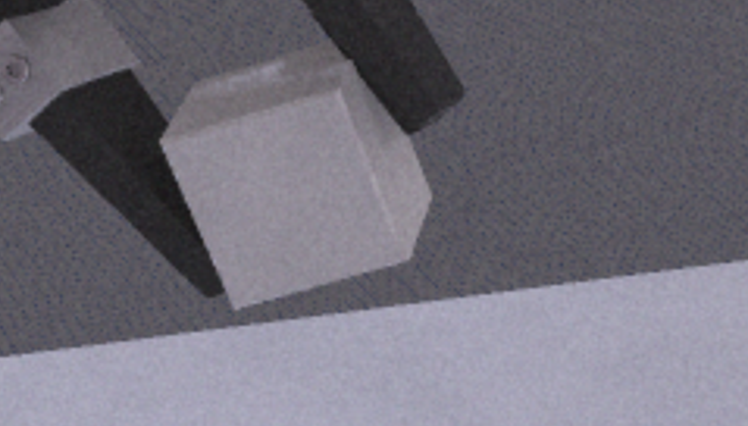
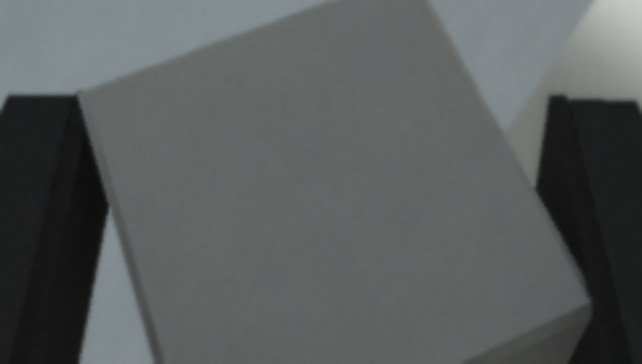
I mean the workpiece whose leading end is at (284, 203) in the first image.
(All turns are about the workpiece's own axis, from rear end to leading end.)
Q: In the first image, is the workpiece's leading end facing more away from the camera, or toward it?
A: Toward
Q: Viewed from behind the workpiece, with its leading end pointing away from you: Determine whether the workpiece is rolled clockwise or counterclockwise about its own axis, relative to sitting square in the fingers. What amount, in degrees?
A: 22.9° counterclockwise
